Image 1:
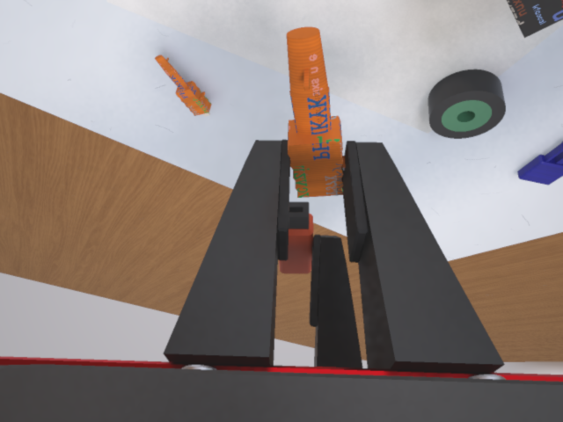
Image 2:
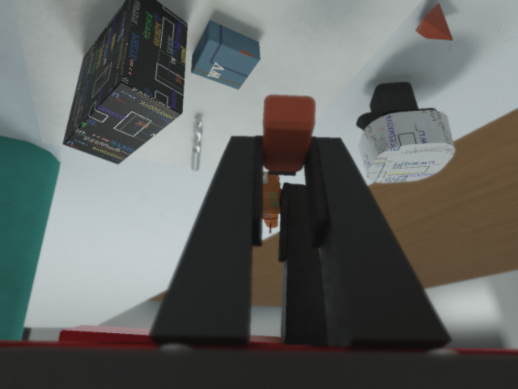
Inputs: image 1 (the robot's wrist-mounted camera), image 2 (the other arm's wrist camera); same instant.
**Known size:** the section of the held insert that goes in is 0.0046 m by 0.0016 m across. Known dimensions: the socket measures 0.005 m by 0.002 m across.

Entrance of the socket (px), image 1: (294, 209)
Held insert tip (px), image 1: (320, 194)
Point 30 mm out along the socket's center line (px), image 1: (293, 134)
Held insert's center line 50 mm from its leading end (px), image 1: (303, 41)
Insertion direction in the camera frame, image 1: [0.04, 0.60, 0.80]
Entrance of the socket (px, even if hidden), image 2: (282, 167)
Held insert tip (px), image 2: (259, 174)
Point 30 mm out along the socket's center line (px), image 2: (278, 194)
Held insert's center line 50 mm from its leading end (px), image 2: (271, 223)
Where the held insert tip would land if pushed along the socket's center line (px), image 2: (258, 166)
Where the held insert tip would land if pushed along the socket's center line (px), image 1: (319, 209)

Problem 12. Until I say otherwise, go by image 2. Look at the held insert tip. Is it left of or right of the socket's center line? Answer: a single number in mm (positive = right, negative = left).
-7.6

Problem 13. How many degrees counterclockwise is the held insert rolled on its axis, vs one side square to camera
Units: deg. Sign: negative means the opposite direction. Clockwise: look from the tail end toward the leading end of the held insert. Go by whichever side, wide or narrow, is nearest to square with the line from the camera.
16.4

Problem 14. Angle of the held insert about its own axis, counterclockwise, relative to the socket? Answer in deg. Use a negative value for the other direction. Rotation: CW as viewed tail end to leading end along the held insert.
0.0

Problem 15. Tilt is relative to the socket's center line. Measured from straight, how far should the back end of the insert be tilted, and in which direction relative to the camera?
7.3°, away from the camera

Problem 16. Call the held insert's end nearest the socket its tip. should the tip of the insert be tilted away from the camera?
no
